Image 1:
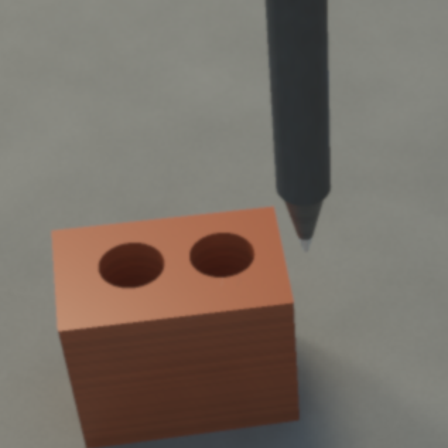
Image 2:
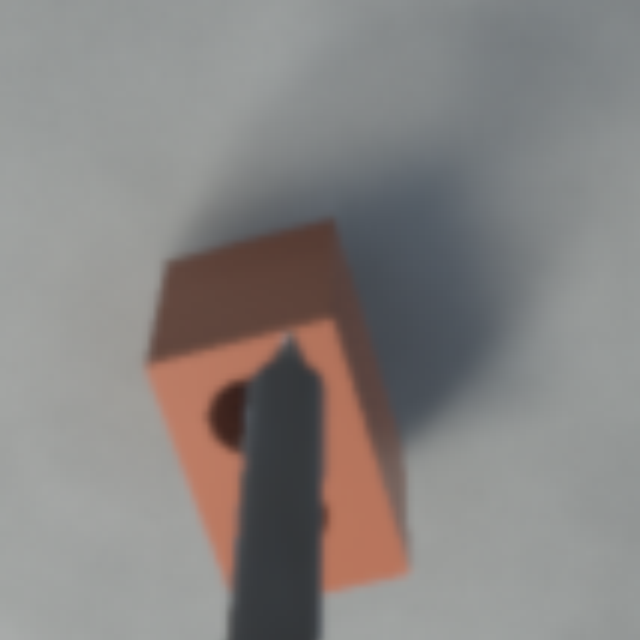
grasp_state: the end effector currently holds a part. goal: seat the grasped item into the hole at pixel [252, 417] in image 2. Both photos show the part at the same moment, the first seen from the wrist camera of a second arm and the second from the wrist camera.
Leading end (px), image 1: [305, 250]
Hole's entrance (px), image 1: [221, 254]
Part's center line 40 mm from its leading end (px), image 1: [298, 54]
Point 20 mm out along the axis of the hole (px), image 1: [213, 167]
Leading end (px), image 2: [290, 335]
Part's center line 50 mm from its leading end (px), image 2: [277, 568]
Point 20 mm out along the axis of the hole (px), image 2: [244, 499]
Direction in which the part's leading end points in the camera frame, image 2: [0.00, -0.59, 0.81]
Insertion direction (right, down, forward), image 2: [0.00, -0.59, 0.81]
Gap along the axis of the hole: 7.8 mm
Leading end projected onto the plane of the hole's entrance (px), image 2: [292, 307]
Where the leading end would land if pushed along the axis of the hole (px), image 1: [307, 282]
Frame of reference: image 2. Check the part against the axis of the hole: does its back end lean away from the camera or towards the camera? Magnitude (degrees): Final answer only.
0°
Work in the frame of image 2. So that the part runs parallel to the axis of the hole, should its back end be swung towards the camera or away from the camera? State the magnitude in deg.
0°
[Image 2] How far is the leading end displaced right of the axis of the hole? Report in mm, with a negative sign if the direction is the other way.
4.1
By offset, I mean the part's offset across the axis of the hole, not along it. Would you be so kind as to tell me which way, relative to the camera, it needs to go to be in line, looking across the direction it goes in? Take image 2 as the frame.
Away from the camera
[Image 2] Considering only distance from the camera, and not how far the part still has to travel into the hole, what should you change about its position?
Move it farther from the camera
